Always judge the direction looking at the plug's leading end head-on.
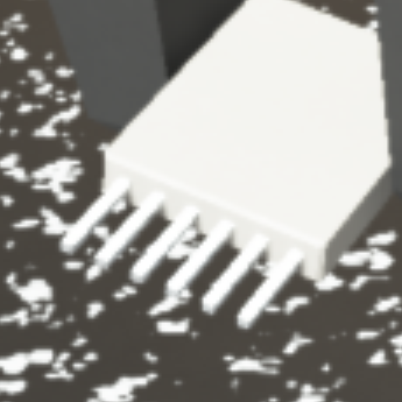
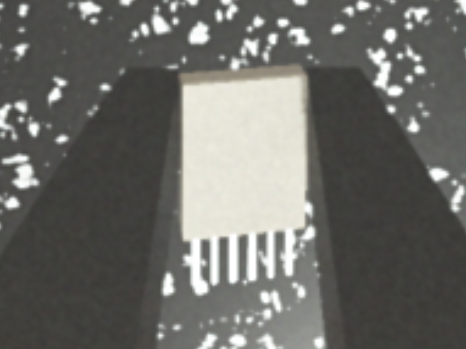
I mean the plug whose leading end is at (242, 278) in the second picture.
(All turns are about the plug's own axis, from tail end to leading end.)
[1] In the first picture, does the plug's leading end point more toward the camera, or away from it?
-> toward
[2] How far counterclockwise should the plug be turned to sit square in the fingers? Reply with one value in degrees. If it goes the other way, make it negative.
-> +11.2
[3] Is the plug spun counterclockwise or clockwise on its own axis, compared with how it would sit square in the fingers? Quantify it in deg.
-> 11.2 deg clockwise
